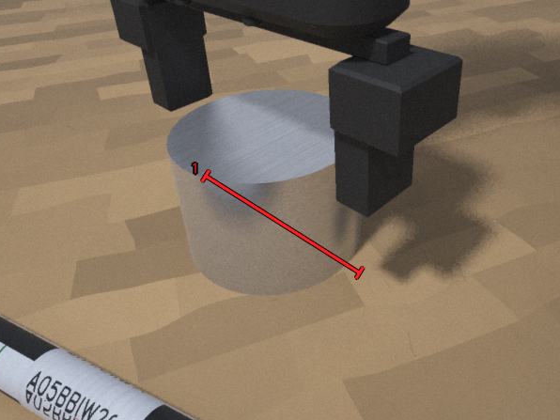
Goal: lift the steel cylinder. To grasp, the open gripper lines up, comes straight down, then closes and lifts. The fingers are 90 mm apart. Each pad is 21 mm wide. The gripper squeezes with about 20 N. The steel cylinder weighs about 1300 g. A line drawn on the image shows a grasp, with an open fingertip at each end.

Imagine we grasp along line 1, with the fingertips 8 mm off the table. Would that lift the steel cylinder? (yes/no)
yes
